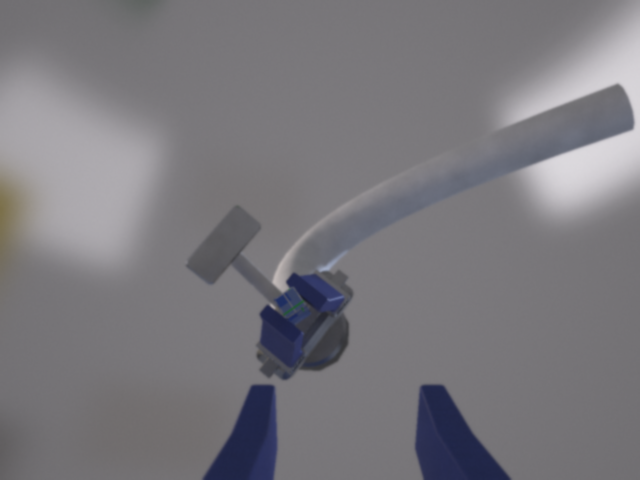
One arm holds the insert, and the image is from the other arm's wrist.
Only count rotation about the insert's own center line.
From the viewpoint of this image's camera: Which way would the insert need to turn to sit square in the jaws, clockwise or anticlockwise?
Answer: Anticlockwise
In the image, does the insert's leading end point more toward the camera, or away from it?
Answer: Toward
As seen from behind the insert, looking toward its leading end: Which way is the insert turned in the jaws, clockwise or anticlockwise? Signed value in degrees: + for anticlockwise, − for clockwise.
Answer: 16.6
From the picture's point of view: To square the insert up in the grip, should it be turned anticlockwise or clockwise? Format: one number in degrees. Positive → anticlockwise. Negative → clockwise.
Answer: 16.6
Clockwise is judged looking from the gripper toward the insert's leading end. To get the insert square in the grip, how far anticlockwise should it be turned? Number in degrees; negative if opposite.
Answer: -16.6
